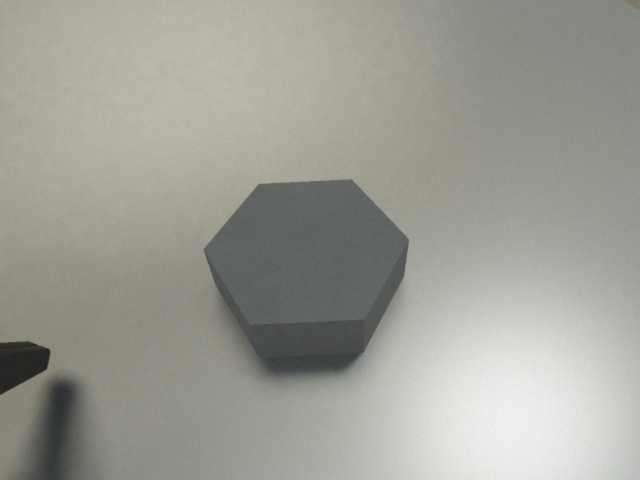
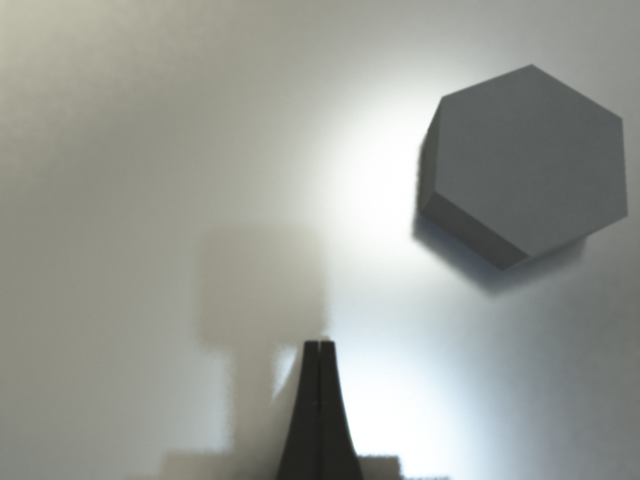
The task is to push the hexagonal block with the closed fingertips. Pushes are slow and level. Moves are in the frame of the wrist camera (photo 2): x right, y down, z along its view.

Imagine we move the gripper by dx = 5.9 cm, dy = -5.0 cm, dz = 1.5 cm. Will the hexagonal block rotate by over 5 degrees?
No.
